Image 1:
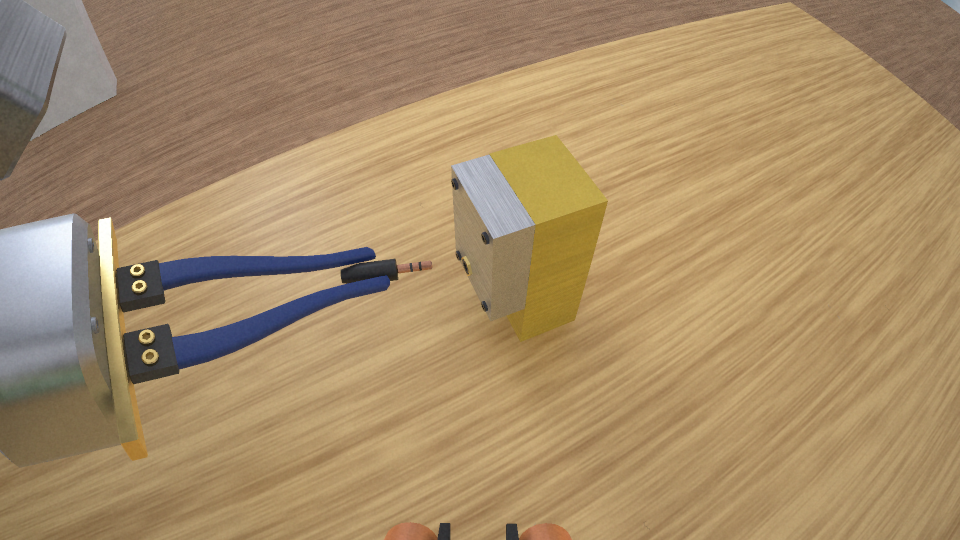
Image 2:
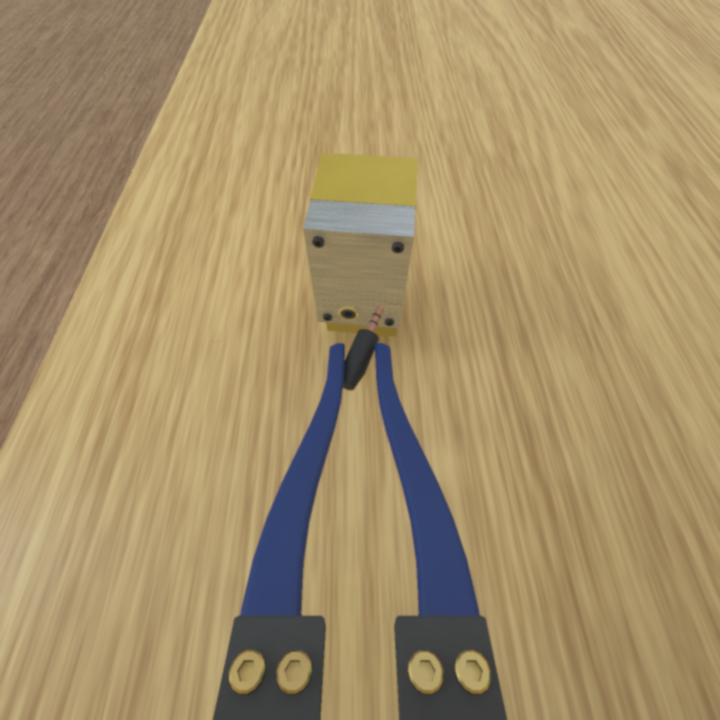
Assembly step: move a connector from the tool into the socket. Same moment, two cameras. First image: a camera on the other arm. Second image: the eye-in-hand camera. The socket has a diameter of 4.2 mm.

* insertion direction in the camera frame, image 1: [0.92, -0.32, 0.23]

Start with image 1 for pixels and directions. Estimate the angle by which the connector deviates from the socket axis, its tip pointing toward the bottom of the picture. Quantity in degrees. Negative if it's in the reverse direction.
12

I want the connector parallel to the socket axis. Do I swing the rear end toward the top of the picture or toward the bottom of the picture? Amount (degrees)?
down, 12°
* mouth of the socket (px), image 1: (465, 266)
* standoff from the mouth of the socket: 19.8 mm
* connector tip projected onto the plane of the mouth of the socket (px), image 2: (383, 270)
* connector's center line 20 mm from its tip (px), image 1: (381, 271)
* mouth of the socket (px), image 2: (348, 314)
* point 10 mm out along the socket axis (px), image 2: (345, 330)
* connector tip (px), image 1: (432, 264)
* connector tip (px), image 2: (380, 307)
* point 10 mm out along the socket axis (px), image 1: (445, 273)

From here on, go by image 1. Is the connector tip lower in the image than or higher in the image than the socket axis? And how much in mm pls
higher, 5.4 mm

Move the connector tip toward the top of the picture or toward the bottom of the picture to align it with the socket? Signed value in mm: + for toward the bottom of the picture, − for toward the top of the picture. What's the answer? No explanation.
5.4
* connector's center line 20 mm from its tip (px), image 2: (362, 349)

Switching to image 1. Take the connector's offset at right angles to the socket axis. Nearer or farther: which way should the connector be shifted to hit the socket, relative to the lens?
Farther

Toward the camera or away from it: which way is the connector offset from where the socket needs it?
Toward

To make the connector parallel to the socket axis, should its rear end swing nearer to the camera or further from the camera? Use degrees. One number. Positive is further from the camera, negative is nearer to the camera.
-8

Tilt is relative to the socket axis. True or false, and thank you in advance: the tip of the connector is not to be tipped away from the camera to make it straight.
False
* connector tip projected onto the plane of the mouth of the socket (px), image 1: (478, 248)
